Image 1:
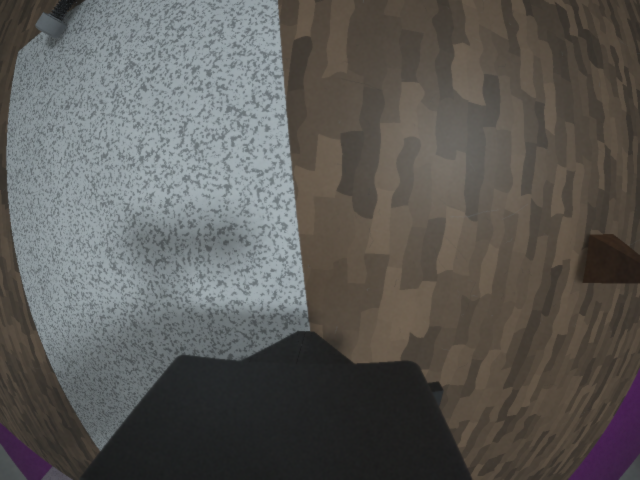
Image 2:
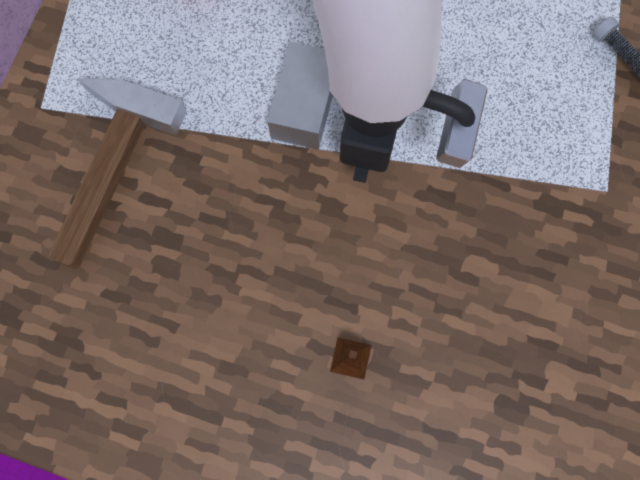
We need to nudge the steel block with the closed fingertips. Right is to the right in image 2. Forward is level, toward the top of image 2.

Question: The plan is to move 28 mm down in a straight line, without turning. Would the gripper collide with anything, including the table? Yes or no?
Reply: Yes
